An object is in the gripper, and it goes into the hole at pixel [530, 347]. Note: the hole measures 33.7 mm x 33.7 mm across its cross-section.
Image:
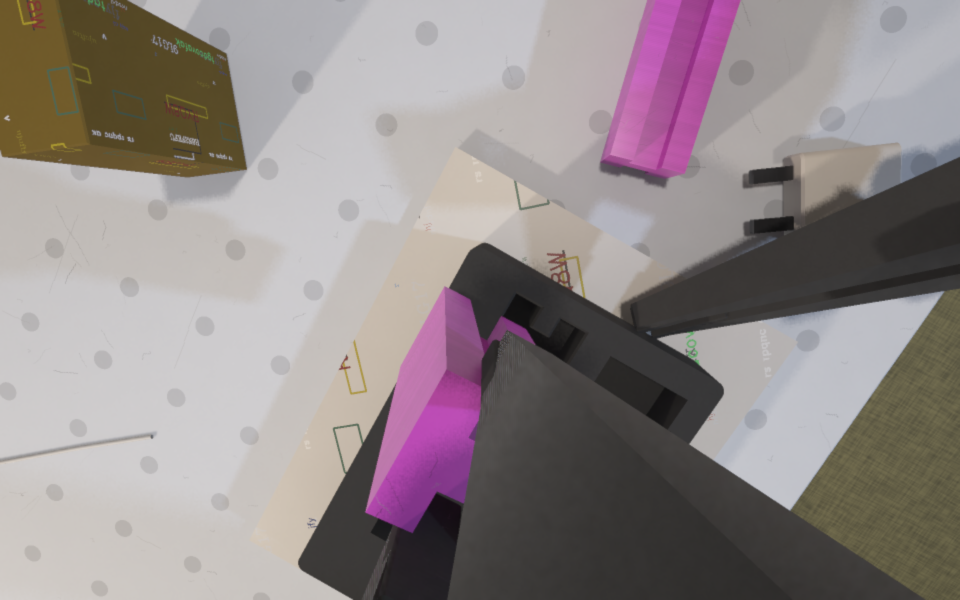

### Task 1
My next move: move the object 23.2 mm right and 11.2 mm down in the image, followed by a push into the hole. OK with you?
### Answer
Not yet. Tilt the object's rear end 9 deg left and 3 deg up in the image, pivoting on its leading end. Then make that move, and slide it straight in.

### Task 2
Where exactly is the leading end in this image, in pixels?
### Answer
(463, 347)

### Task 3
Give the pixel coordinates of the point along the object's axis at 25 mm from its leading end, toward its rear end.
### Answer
(466, 372)

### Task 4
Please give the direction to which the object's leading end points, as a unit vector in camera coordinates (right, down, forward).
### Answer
[-0.07, -0.21, 0.98]

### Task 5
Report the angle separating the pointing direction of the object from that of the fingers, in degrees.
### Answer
5

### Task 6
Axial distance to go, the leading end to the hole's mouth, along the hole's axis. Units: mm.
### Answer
Hard to tell when looking along the axis: about 32 to 55 mm. A side view would help.

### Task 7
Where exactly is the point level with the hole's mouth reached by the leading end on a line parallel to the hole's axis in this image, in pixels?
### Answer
(476, 320)
